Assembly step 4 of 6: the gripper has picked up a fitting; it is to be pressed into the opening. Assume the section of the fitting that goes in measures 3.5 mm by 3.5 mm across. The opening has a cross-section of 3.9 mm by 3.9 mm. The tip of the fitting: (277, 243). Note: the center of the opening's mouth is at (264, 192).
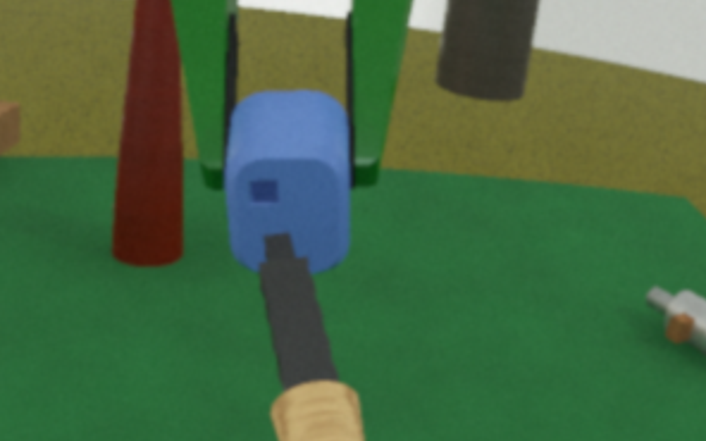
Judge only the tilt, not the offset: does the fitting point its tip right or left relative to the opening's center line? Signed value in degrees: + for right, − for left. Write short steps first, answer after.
Tip at (277, 243)
30 mm back along its center line: (314, 403)
If it were straight, that would be at (270, 406)
The difference has a component of 43.8 px right
At about 8.64 px/mm, that's 43.8 / 8.64 = 5.1 mm
Its back end leans asin(5.1 / 30) = 10° that way, so its tip points left
Answer: -10

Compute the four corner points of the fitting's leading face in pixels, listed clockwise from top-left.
(263, 234), (289, 231), (290, 251), (264, 255)

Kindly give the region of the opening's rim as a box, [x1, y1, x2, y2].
[249, 181, 278, 203]

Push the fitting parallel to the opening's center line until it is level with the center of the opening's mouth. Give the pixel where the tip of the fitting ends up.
(279, 191)
